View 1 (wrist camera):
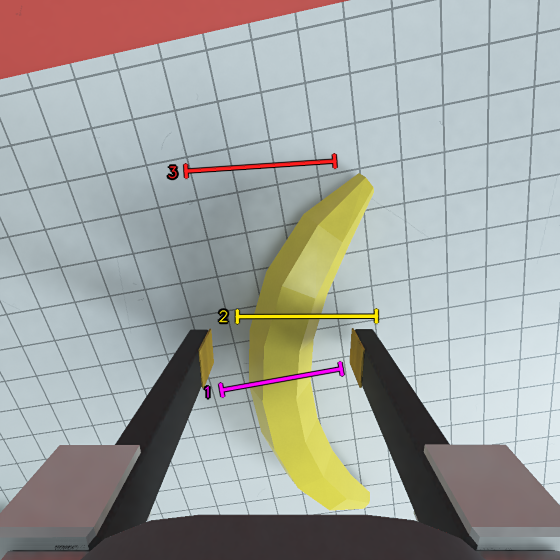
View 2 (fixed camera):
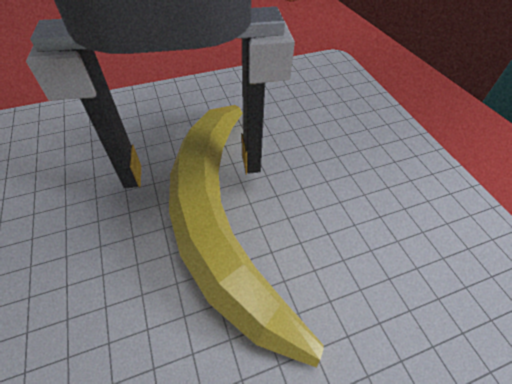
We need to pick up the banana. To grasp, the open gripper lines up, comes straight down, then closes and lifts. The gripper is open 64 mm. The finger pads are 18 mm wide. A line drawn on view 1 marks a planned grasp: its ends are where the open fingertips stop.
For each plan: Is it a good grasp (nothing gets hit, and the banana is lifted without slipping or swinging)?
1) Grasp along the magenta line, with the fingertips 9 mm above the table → Yes.
